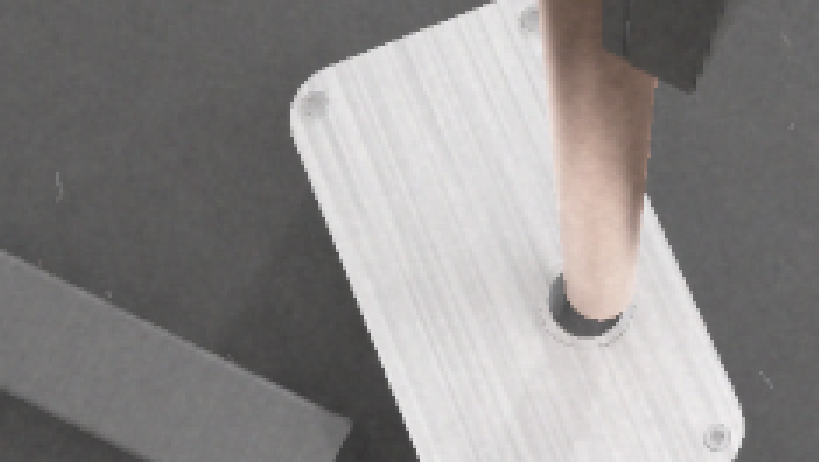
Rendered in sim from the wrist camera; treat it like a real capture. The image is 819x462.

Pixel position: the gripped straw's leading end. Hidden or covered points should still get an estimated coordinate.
[600, 284]
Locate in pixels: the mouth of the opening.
[586, 300]
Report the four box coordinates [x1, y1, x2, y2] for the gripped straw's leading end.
[565, 250, 635, 319]
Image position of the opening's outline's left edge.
[548, 300]
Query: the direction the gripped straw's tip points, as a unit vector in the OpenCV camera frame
[0.00, 0.24, 0.97]
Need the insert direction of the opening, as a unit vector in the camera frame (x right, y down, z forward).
[0.00, 0.24, 0.97]
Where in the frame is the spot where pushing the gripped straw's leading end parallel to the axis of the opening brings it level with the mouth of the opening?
[600, 296]
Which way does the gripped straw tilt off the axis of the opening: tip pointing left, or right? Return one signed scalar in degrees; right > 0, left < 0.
0.0
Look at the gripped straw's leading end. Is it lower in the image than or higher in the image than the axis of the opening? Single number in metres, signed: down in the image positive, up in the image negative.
-0.001
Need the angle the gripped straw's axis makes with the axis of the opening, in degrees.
0.0
